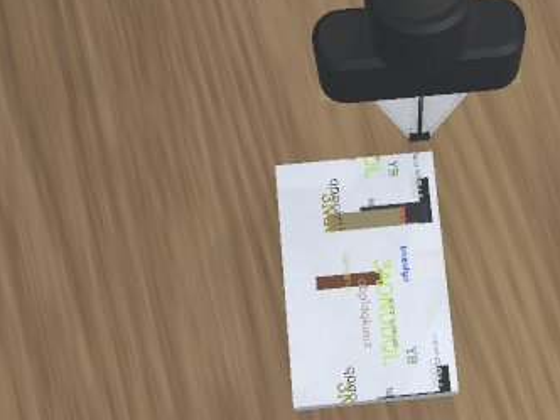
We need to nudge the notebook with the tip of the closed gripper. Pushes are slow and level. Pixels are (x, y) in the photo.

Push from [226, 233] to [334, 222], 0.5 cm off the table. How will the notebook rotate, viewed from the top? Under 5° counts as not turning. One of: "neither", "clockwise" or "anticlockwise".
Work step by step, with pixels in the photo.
In the photo, it goes mostly right.
The center of mass is at [365, 278].
The push's line passes above the center of mass.
Pushing right, above the center of mass, turns it clockwise.
Answer: clockwise
